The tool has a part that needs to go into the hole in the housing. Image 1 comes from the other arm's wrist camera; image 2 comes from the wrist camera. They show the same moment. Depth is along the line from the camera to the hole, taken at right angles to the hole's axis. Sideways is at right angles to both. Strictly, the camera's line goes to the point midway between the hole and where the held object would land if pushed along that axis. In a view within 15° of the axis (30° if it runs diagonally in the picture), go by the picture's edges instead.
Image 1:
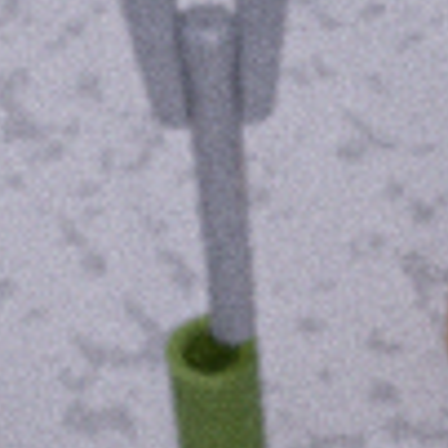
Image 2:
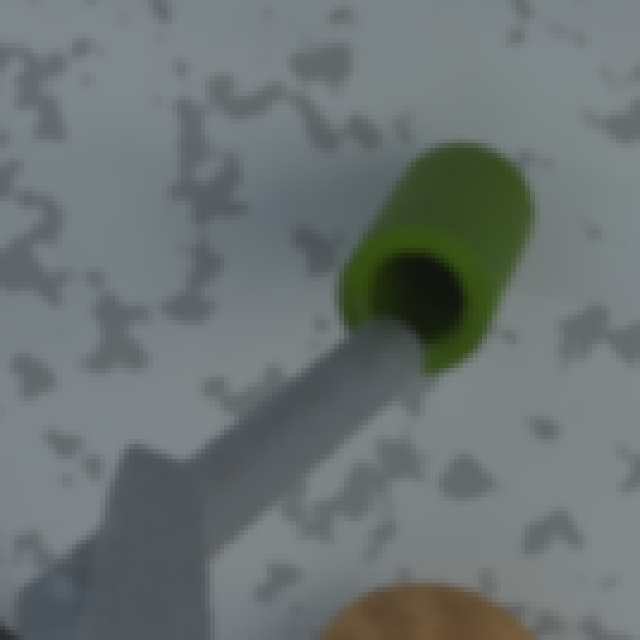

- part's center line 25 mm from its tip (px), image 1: (226, 236)
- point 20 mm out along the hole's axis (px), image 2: (376, 371)
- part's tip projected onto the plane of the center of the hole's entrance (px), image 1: (236, 346)
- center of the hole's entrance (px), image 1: (211, 348)
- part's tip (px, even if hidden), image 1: (234, 326)

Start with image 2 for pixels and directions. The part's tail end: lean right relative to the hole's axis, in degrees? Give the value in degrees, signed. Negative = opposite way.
-10

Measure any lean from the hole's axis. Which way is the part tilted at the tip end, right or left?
Right
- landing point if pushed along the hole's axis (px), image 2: (398, 335)
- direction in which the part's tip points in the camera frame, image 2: [0.37, -0.36, 0.85]
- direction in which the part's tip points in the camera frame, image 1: [0.07, 0.69, 0.72]
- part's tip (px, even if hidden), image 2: (389, 351)
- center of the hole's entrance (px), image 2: (414, 302)
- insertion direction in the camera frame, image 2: [0.22, -0.44, 0.87]
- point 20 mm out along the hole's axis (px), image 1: (202, 264)

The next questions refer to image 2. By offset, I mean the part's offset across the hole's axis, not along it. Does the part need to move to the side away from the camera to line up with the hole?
No

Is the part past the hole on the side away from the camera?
Yes
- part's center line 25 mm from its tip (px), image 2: (298, 426)
